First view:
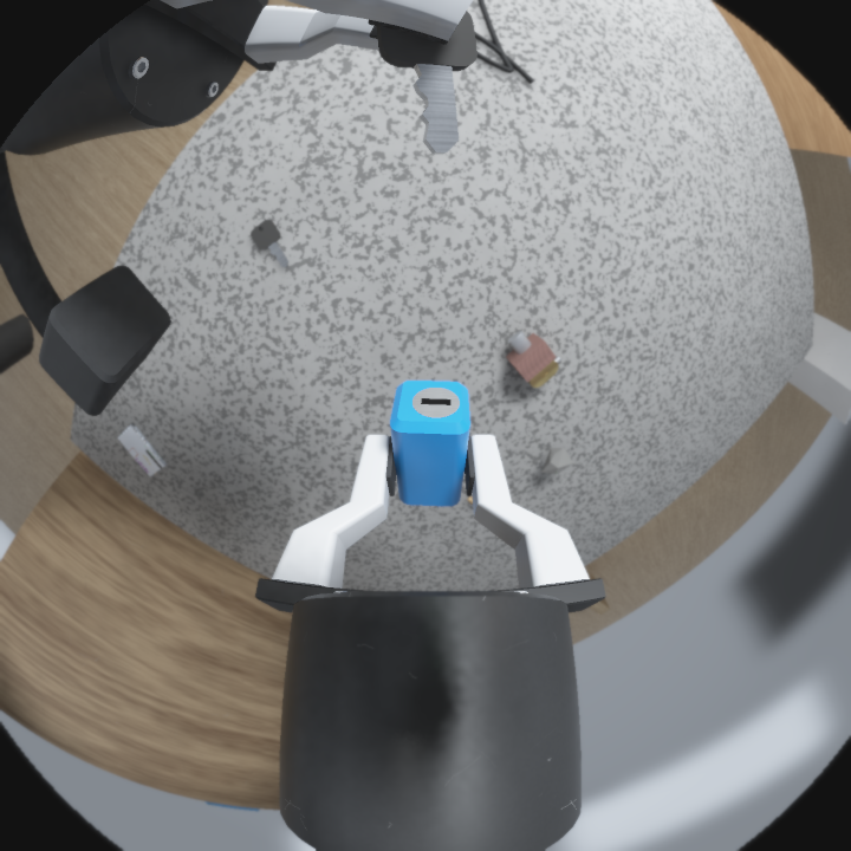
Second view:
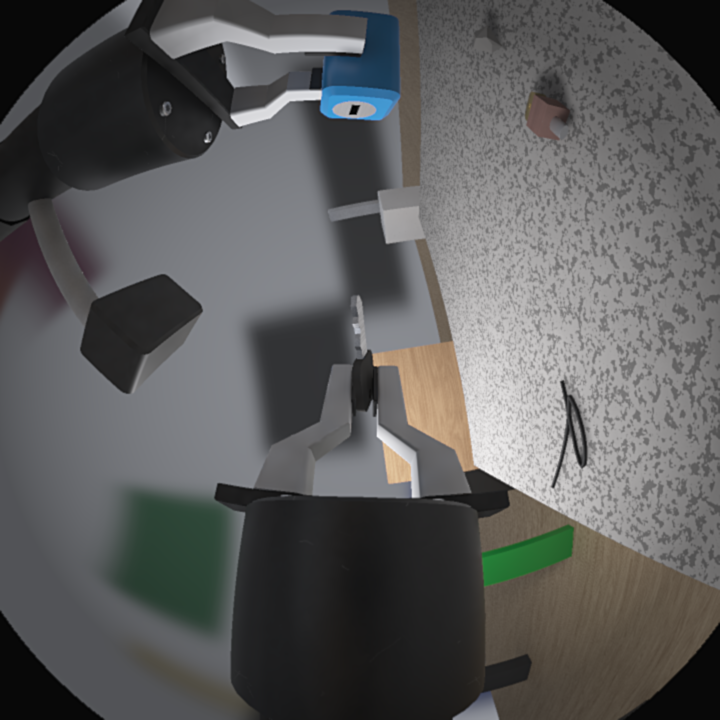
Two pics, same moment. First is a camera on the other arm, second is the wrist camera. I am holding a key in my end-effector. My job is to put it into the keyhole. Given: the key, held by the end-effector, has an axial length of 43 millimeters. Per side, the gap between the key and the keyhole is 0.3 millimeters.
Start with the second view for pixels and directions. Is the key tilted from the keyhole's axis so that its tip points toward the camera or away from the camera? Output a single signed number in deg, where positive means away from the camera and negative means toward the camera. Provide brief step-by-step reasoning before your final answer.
If it were straight, the key would be seen about 103° from end-on
It's seen about 99° from end-on
Its rear end leans 103 - 99 = 4° toward the camera, so its tip points away from the camera
Final answer: +4

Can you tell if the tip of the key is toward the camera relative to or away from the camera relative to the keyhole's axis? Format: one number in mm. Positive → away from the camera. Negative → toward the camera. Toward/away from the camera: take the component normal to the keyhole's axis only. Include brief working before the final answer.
The second view: tip at [355, 296], keyhole at [354, 110]
The first view: tip at [439, 153], keyhole at [436, 401]
Let g be the gap along the axis, d the offset away from the second view's camera, and s the offset to the right in the second view
s ≈ 1.3 mm
In the second view it looks 60.2 mm out along the axis: 0.9 g + 0.44 d = 60.2
In the first view it looks 0.1 mm across the axis (right is positive): 0.99 d - 0.1 s = 0.1
Solving: g = 66.8 mm, d = 0.2 mm
Final answer: +0.2

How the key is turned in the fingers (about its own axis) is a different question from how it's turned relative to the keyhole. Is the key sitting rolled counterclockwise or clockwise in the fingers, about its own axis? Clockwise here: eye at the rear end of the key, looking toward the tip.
counterclockwise

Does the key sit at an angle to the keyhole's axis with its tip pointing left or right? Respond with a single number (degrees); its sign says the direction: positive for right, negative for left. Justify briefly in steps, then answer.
Tip at [355, 296]
30 mm back along its center line: [364, 374]
If it were straight, that would be at [354, 372]
The difference has a component of 9.3 px right
At about 2.59 px/mm, that's 9.3 / 2.59 = 3.6 mm
Its rear end leans asin(3.6 / 30) = 7° that way, so its tip points left
Final answer: -7

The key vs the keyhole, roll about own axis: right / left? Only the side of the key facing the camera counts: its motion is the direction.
left
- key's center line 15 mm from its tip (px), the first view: [434, 93]
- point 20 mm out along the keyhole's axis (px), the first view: [437, 342]
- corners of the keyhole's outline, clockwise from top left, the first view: [421, 398], [450, 399], [450, 405], [420, 404]
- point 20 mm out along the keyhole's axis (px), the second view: [353, 160]
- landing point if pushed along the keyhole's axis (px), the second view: [358, 110]
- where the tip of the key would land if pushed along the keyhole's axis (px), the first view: [436, 399]

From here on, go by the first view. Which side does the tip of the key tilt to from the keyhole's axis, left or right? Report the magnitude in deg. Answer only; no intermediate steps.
right, 5°

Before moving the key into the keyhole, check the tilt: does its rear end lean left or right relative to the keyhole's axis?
left
